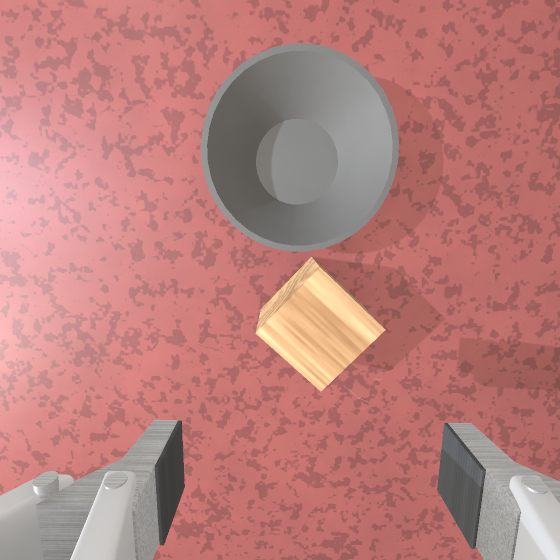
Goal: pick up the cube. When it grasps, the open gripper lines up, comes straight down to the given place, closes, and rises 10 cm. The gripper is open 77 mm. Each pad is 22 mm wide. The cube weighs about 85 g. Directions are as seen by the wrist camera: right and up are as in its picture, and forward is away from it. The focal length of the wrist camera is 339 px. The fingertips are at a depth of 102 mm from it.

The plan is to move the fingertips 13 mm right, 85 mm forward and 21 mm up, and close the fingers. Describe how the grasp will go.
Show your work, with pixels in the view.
Open fingertips: [251, 336] and [391, 337]
Their height above the table: 57 mm
Way in: clear.
Between the pads: nothing. They close 5 mm short of it.
Answer: The fingers miss it, and close on air.

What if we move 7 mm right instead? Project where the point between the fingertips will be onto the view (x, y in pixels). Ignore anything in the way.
[334, 455]

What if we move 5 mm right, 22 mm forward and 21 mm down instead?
[320, 483]
